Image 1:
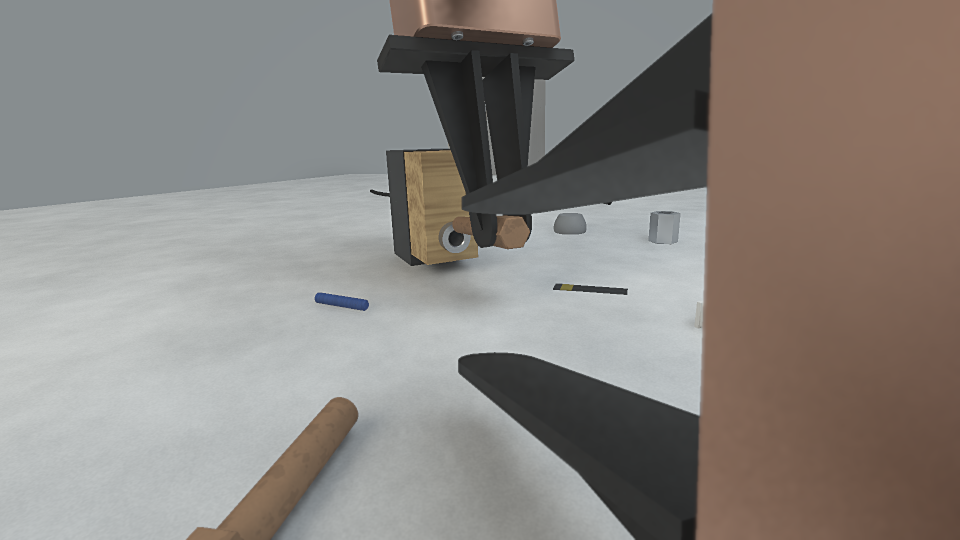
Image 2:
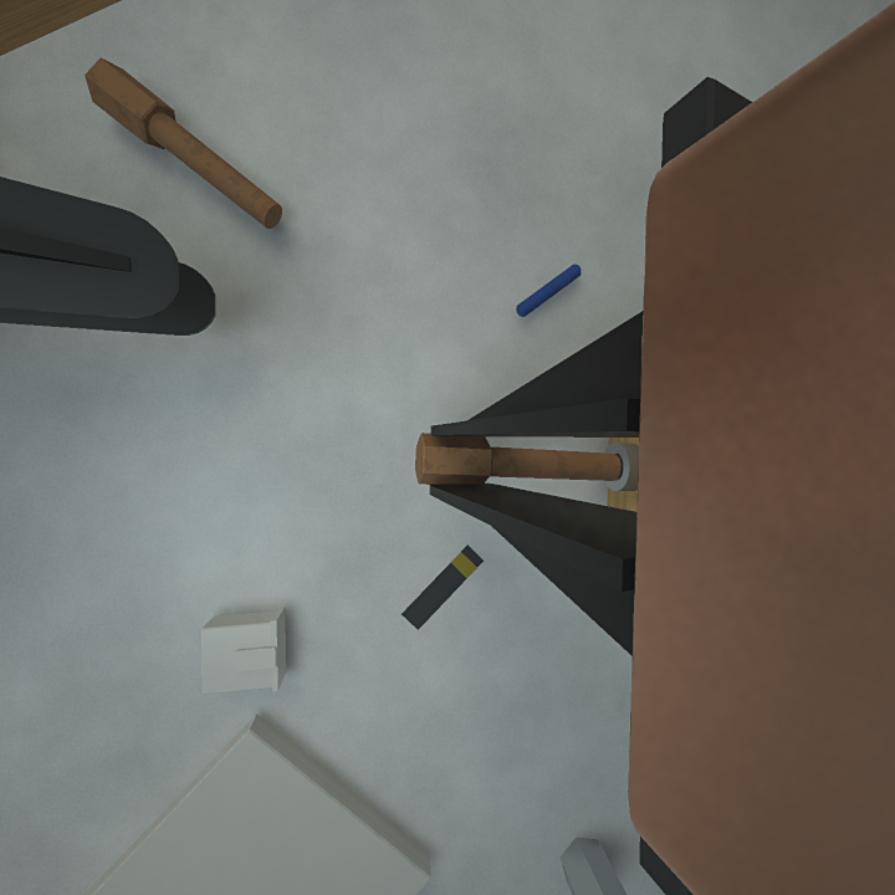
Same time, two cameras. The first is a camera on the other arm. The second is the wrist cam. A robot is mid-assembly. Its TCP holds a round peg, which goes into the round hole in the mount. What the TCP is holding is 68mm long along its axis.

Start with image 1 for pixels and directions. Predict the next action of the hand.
Tilt the round peg's back end 4 deg toward the bottom of the picture and 4 deg away from the viewer, pivoting on its tip. Move the round peg 8.2 mm toward the bottom of the picture and 4.5 mm away from the viewer. Then slide it straight in.

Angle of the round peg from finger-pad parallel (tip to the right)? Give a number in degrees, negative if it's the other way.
2
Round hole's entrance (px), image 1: (456, 238)
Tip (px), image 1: (460, 224)
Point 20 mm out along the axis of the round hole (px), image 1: (470, 244)
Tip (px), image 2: (611, 467)
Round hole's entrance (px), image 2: (614, 466)
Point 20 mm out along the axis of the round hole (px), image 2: (564, 466)
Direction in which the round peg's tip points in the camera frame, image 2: [0.97, 0.05, 0.24]
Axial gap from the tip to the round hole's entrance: 7.0 mm
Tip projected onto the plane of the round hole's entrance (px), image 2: (630, 467)
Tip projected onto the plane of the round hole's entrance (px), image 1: (455, 222)
